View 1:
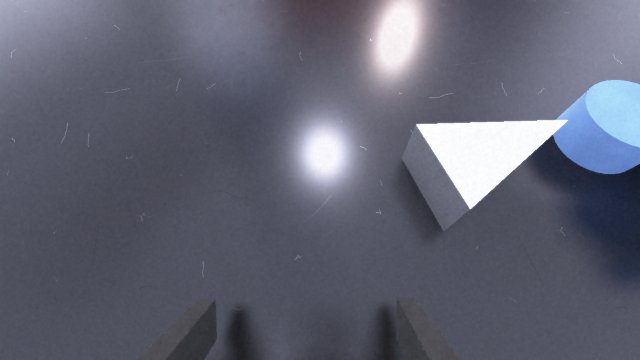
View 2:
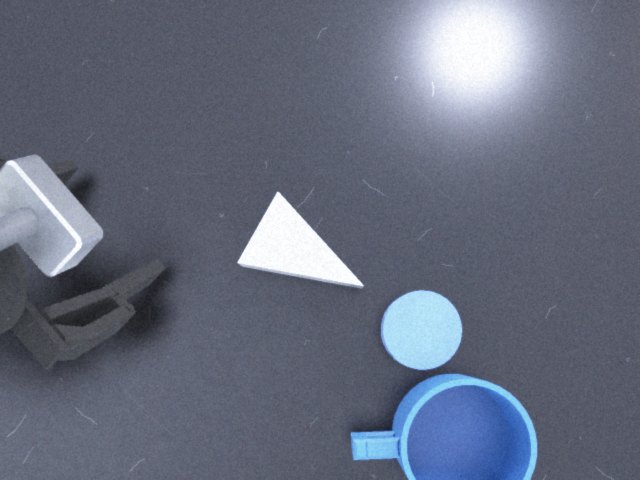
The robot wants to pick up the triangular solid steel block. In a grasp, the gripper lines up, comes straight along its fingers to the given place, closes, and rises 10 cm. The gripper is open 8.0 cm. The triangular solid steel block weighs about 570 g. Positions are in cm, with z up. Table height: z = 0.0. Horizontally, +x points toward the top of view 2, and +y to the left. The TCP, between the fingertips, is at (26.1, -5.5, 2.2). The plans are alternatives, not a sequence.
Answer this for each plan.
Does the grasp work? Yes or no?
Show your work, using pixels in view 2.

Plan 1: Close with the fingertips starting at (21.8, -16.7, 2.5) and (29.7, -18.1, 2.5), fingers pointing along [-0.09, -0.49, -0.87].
Open fingertips: (280, 287) and (302, 167)
Their height above the table: 2.5 cm
Way in: clear.
The fingers overlap it by 1.8 cm from their tips.
Width at the pads: 4.9 cm
Once gripped, the pads press on it head-on.
Weight: about 570 g
Center of mass: (293, 249)
The pads can hold that.
Answer: Yes

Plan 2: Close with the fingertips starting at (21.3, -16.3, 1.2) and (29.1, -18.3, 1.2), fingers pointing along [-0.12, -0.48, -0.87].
Open fingertips: (276, 295) and (306, 179)
Their height above the table: 1.2 cm
Way in: clear.
The fingers overlap it by 3.2 cm from their tips.
Width at the pads: 5.0 cm
Once gripped, the pads press on it head-on.
Weight: about 570 g
Center of mass: (293, 249)
The pads can hold that.
Answer: Yes

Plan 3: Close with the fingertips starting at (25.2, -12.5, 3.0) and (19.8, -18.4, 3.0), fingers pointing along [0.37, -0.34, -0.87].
Open fingertips: (215, 235) and (306, 318)
Their height above the table: 3.0 cm
Way in: clear.
The fingers overlap it by 0.6 cm from their tips.
They meet a corner or a slope.
That's too steep for friction to hold.
Answer: No

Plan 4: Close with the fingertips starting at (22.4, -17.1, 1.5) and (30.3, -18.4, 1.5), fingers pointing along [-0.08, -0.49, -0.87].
Open fingertips: (287, 278) and (307, 160)
Their height above the table: 1.5 cm
Way in: clear.
The fingers overlap it by 2.9 cm from their tips.
Width at the pads: 4.9 cm
Once gripped, the pads press on it head-on.
Weight: about 570 g
Center of mass: (293, 249)
The pads can hold that.
Answer: Yes
